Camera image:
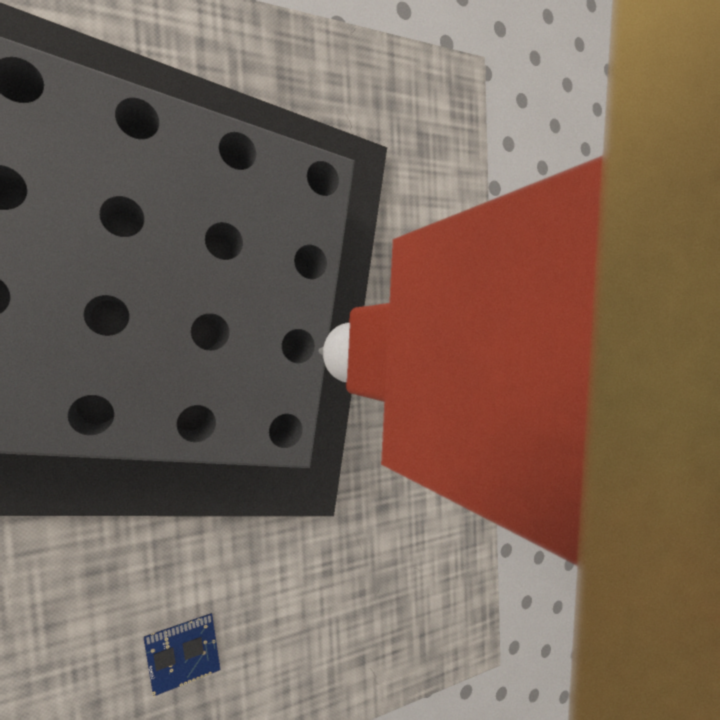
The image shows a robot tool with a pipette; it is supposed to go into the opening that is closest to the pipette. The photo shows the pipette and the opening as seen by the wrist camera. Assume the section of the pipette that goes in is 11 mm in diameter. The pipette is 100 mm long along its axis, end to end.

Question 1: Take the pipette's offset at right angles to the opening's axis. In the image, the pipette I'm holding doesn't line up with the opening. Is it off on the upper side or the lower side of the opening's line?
lower

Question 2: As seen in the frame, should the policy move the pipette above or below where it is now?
Above

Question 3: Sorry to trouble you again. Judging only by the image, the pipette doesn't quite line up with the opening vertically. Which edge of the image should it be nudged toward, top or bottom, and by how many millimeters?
Top, 1.5 mm
